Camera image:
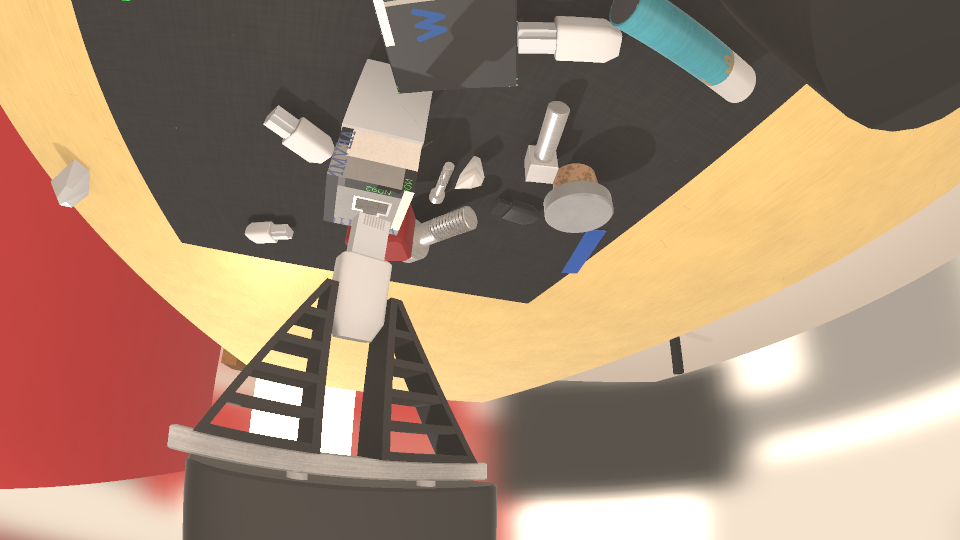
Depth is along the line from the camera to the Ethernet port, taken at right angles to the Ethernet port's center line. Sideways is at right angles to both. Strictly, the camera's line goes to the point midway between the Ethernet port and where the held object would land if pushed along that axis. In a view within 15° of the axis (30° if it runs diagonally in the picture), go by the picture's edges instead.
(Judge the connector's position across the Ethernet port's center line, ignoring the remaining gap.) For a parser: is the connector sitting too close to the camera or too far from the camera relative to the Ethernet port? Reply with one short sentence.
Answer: It is too close to the camera.
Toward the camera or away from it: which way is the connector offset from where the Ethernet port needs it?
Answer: Toward
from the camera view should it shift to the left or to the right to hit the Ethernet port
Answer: to the left
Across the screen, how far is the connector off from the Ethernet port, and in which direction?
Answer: 1 mm to the right
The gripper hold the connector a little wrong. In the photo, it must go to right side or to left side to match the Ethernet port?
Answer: Left side
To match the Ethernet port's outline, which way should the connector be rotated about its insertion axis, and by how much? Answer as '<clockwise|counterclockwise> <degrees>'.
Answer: counterclockwise 16
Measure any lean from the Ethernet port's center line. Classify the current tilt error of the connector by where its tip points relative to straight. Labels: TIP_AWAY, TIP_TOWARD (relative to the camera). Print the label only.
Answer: TIP_TOWARD
